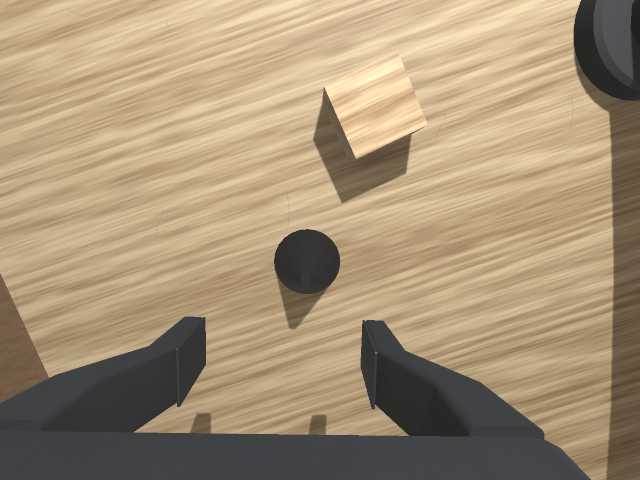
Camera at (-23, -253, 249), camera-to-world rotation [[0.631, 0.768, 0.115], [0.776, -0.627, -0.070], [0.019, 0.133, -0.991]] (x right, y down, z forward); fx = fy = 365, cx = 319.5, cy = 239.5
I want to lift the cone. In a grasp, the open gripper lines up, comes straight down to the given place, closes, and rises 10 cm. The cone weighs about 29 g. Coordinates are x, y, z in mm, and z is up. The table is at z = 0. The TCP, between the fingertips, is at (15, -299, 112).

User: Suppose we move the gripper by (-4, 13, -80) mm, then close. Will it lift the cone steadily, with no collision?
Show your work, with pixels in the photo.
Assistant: Open fingertips: (257, 269) and (357, 271)
Their height above the table: 32 mm
Way in: clear.
The fingers overlap it by 19 mm from their tips.
Width at the pads: 19 mm
Once gripped, the pads press on it about 20° from head-on.
Weight: about 29 g
Center of mass: (306, 266), 0 mm horizontally from the middle of where it's gripped
The pads can hold that.
Answer: Yes
